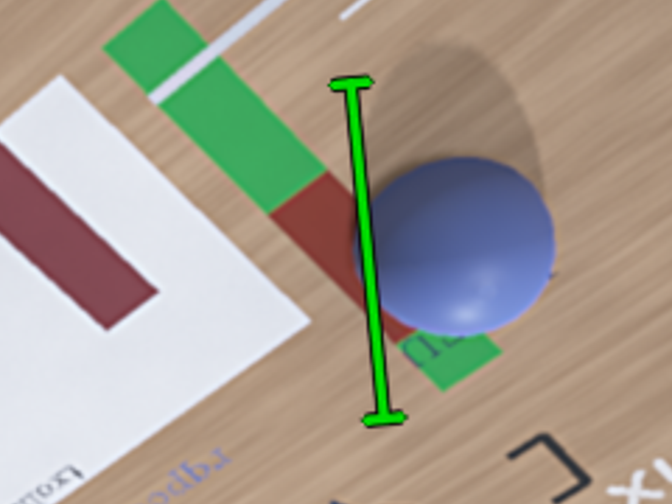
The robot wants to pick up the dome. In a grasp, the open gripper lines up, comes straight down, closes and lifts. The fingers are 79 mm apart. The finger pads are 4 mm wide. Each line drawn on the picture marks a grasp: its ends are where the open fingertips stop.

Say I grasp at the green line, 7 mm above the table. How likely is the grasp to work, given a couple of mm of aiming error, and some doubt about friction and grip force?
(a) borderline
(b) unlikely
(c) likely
b
